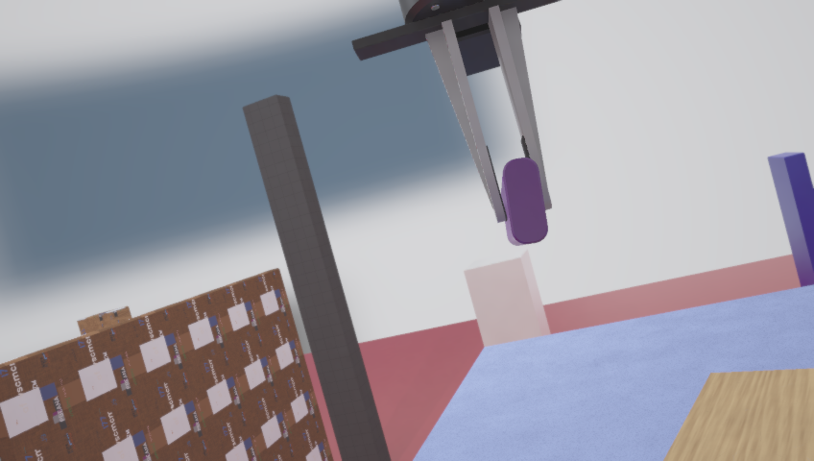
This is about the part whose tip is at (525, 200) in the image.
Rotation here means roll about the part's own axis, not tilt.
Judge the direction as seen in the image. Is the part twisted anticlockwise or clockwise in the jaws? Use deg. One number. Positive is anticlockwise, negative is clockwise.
-6.4
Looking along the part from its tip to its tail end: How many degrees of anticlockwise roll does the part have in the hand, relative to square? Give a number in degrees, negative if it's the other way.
-6.4
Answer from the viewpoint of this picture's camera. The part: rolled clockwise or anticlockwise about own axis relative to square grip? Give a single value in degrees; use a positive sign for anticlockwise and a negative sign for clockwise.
-6.4
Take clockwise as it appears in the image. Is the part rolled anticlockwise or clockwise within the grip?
Clockwise
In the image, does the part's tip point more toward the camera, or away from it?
Toward
